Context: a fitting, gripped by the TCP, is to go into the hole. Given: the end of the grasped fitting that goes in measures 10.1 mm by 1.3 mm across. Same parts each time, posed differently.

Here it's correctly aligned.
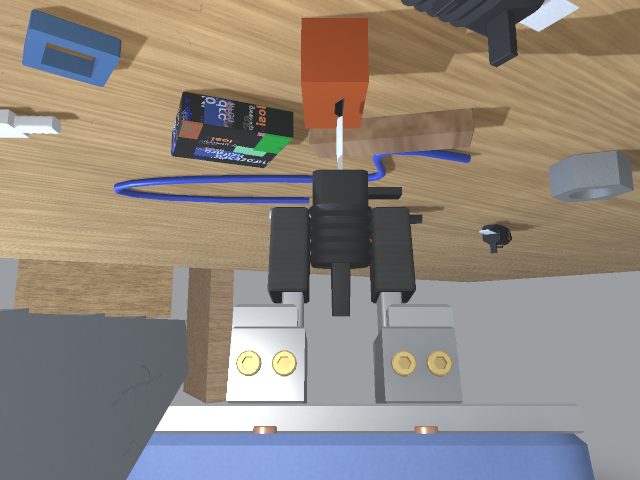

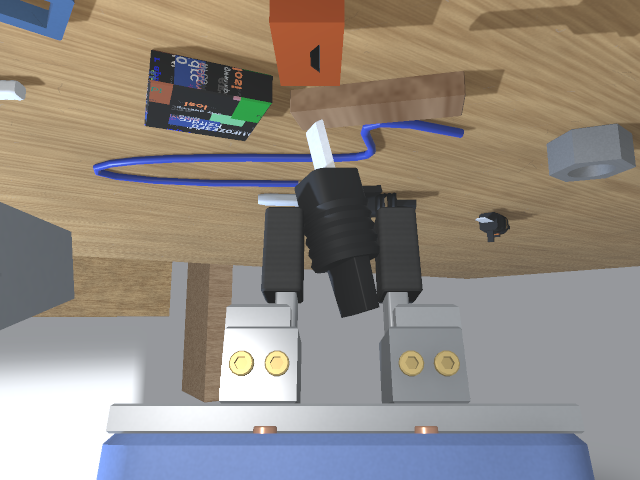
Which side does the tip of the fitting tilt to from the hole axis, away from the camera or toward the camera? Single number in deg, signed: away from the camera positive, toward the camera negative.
4
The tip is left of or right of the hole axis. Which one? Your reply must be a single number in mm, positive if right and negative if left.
-1
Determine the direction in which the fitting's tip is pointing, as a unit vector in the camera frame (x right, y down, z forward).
[-0.23, -0.95, 0.22]
